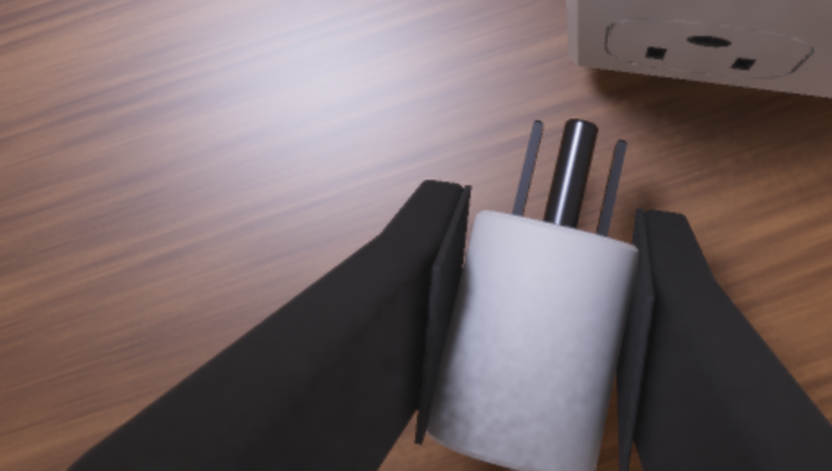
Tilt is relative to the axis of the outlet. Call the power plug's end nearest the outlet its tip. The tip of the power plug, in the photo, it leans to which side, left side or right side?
right
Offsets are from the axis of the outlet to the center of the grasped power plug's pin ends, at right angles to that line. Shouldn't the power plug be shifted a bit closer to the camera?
Yes
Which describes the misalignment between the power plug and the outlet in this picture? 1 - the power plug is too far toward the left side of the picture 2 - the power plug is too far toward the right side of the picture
1
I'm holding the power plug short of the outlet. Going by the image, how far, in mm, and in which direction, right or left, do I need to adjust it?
16.0 mm, right
